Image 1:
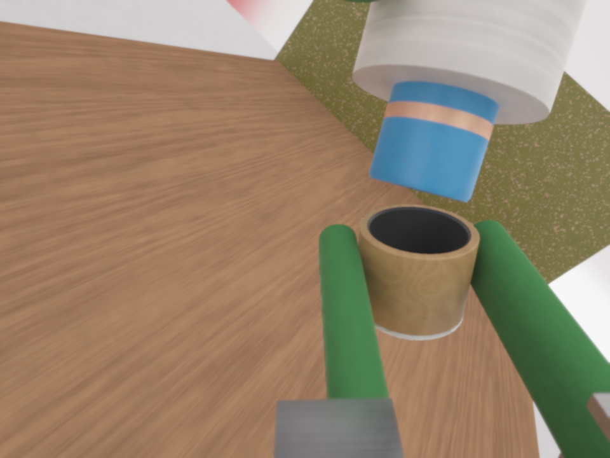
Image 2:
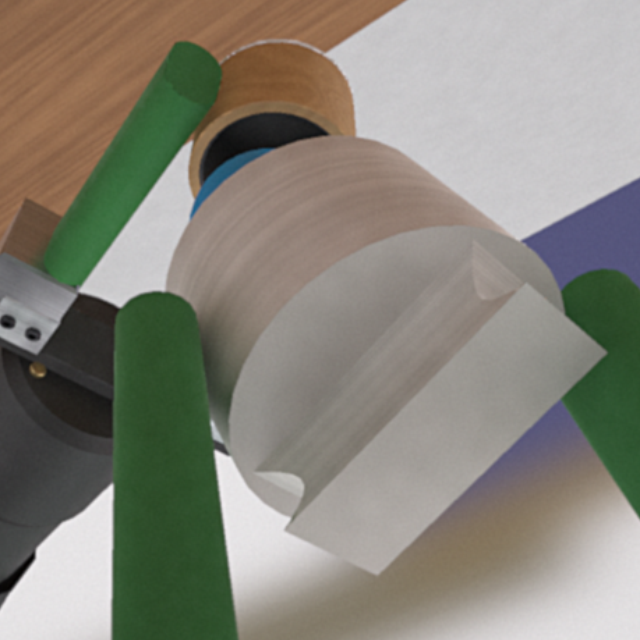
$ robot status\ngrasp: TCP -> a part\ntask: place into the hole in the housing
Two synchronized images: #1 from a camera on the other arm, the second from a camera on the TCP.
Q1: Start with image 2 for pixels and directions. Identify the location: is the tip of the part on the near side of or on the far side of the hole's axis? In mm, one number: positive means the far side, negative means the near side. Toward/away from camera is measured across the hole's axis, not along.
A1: 0.3
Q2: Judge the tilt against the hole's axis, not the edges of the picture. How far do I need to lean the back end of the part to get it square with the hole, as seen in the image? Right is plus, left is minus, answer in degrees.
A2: -23°
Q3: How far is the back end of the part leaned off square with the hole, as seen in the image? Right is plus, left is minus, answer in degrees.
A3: 23°
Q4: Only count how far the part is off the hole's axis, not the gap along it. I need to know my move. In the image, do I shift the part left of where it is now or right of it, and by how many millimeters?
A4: Right of it, 2.9 mm
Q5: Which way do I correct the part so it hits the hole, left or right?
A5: right
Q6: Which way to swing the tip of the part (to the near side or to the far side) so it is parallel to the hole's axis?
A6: Near side
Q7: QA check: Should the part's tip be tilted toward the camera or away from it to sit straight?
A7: The tip should be tilted 9° toward the camera.
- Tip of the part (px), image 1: (417, 189)
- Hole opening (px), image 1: (417, 227)
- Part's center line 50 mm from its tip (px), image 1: (465, 26)
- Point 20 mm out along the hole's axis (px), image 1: (425, 171)
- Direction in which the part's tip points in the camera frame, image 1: [-0.25, 0.96, 0.14]
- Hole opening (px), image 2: (272, 177)
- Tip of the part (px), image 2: (256, 214)
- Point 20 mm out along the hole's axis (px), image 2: (269, 228)
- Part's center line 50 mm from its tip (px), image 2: (360, 339)
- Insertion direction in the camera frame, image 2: [0.12, -0.64, 0.76]
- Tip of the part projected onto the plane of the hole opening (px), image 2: (259, 178)
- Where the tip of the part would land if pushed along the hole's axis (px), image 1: (412, 230)
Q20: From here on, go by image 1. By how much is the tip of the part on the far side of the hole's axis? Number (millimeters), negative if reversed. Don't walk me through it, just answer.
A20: -2.4
